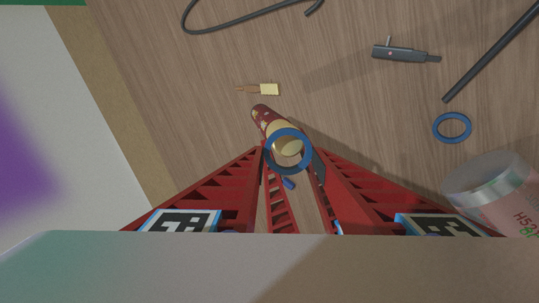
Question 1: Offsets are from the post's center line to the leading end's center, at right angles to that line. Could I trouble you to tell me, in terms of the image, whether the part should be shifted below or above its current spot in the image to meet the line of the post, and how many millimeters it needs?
Above, 4 mm
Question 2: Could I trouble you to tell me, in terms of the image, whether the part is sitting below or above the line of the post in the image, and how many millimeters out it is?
Below, 4 mm
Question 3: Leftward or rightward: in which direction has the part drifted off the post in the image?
Leftward
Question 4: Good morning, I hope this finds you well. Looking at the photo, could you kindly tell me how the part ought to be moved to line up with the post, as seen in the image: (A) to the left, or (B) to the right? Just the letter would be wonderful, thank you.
B
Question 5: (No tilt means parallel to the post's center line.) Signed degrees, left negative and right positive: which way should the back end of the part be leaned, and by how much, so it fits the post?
+11°
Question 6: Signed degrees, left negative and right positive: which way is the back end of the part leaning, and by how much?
-11°
